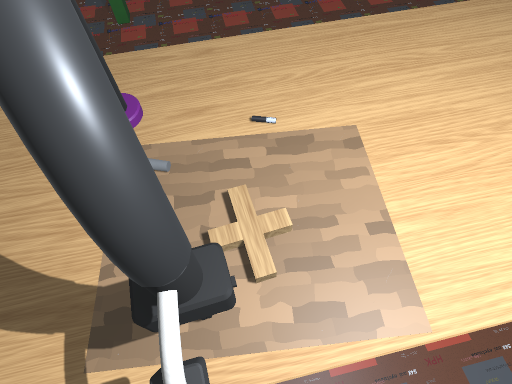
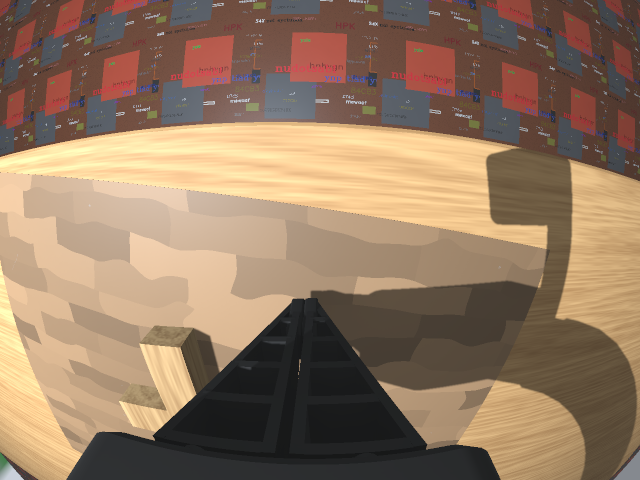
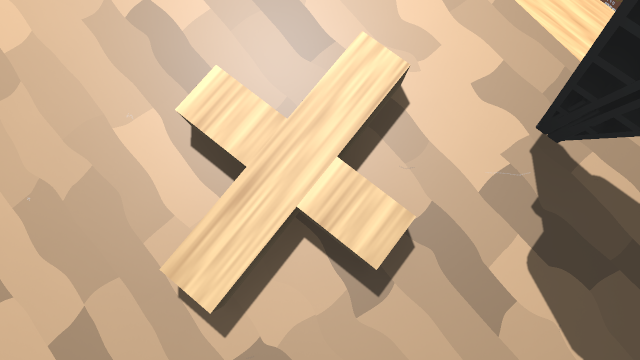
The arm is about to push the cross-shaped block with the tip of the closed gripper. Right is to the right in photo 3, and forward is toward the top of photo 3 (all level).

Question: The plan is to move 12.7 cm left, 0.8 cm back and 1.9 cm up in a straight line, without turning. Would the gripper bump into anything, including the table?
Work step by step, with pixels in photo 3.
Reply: Path of the gripper's tip: [553, 125] to [282, 128]
Height above the table: 1.4 cm to 3.3 cm
Nothing is in the way.
Answer: No.
